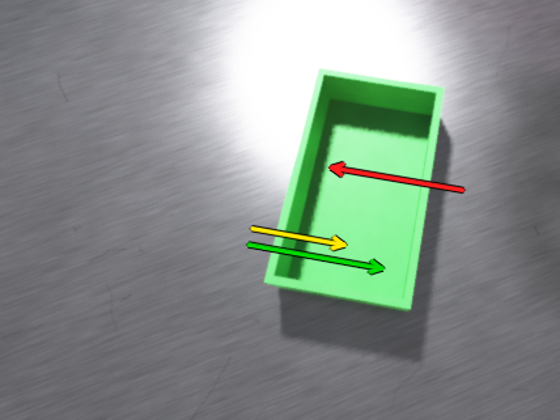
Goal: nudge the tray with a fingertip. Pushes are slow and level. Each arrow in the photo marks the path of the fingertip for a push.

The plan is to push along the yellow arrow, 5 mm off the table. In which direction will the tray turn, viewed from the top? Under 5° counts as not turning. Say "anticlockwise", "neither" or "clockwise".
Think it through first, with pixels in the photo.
The push goes from [252, 228] to [343, 244].
In the photo, it goes mostly right.
The center of mass is at [362, 189].
The push's line passes below the center of mass.
Pushing right, below the center of mass, turns it counterclockwise.
Answer: anticlockwise
